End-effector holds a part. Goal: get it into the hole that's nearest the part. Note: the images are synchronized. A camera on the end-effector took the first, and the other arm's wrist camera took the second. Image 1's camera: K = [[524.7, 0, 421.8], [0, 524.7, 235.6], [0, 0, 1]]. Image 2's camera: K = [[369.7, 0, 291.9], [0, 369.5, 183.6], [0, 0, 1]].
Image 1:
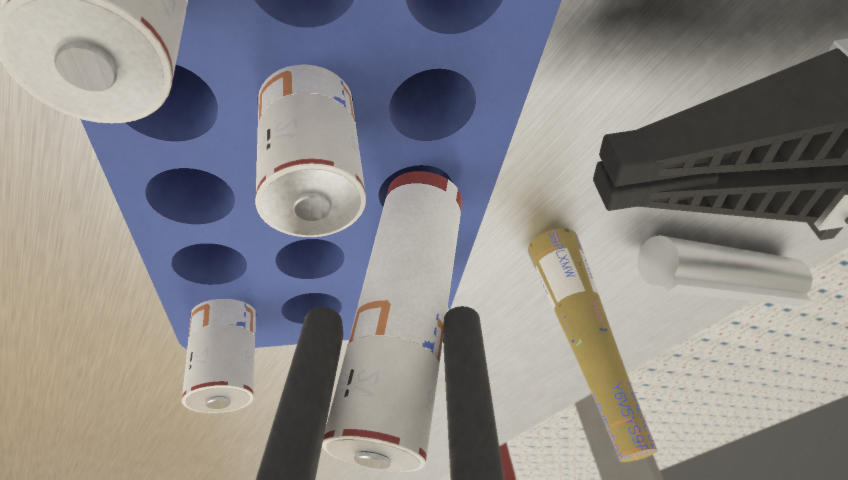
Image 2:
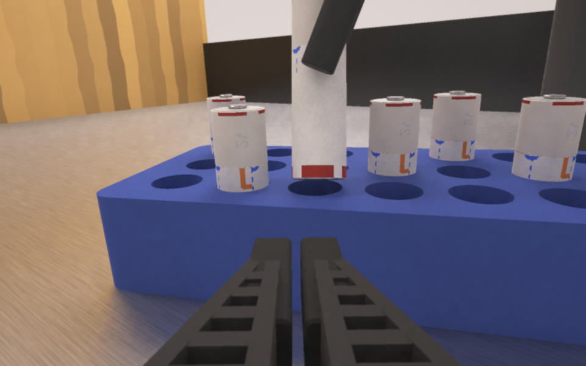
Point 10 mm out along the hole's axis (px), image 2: (314, 162)
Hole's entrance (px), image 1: (415, 192)
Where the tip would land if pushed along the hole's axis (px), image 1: (422, 187)
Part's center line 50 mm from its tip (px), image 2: (318, 50)
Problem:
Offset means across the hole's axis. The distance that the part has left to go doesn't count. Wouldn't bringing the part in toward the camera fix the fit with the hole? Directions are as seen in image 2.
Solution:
No
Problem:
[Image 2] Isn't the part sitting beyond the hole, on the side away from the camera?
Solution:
No
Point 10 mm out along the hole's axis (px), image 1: (421, 219)
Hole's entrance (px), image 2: (314, 186)
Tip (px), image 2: (318, 179)
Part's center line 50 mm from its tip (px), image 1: (391, 363)
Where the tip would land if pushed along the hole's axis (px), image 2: (318, 188)
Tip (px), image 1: (424, 197)
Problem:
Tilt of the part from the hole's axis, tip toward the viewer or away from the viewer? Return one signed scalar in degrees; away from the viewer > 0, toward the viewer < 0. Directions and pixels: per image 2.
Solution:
-18
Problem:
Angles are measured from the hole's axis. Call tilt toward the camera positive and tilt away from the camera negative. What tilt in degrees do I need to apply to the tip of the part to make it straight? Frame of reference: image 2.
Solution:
-18°
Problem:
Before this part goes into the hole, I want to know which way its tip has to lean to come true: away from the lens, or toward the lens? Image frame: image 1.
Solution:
Toward the lens
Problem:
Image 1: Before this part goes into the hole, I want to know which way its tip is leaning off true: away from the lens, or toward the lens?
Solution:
Away from the lens
